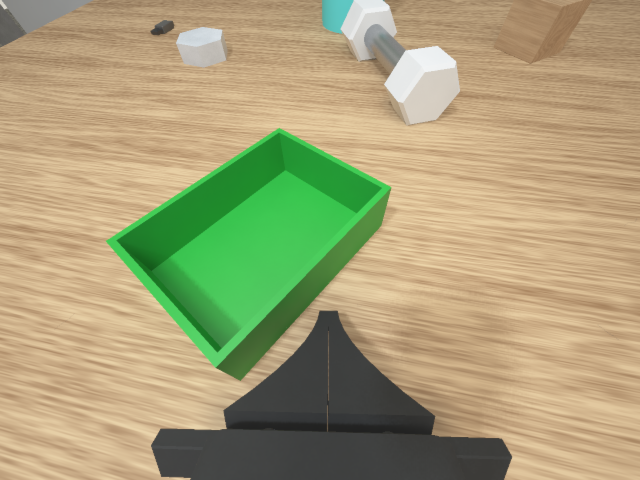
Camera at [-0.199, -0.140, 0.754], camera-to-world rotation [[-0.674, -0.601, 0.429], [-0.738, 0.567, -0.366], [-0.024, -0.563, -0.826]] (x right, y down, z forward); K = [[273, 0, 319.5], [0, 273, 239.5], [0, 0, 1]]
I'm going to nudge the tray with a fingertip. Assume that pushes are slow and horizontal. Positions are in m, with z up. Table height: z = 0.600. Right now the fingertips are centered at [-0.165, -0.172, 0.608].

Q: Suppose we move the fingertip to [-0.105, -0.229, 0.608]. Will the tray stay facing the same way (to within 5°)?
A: No
